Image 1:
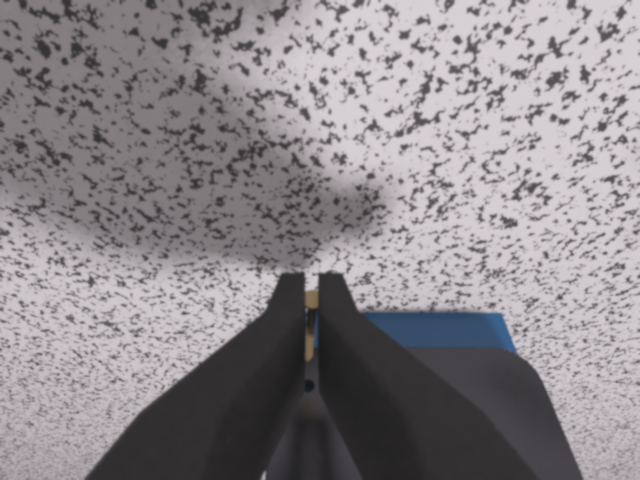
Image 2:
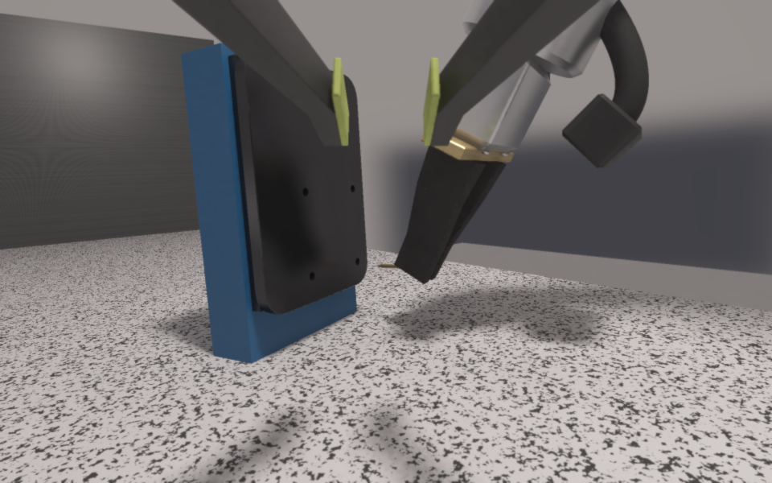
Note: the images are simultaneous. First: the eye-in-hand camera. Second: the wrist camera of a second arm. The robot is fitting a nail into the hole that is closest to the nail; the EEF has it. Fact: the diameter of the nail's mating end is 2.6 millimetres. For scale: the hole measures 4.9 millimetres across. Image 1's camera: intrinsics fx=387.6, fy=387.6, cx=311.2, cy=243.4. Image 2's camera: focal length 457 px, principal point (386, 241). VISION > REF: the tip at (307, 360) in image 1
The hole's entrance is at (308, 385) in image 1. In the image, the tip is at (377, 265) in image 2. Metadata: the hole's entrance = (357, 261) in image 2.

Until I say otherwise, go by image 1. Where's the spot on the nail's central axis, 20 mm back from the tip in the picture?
(310, 330)

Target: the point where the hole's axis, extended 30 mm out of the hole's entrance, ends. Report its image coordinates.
(307, 343)

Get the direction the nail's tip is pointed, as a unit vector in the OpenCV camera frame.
[-0.04, 0.67, 0.74]

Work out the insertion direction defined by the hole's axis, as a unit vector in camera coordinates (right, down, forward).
[0.00, 0.68, 0.73]

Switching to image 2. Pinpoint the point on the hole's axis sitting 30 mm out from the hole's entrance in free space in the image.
(398, 263)

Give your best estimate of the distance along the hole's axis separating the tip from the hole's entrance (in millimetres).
14.5

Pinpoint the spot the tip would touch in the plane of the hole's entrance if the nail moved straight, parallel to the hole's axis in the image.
(357, 264)

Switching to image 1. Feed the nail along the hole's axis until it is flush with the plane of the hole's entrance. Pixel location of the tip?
(308, 379)

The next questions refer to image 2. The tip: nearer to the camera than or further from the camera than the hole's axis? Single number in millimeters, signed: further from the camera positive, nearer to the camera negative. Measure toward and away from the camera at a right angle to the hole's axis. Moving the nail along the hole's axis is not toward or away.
0.4

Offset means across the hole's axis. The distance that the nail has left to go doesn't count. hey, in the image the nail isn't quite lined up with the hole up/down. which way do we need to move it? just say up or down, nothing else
up

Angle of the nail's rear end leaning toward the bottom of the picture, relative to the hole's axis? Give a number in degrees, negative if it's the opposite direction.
-1

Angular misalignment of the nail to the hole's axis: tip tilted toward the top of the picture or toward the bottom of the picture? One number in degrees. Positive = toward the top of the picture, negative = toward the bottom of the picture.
-1
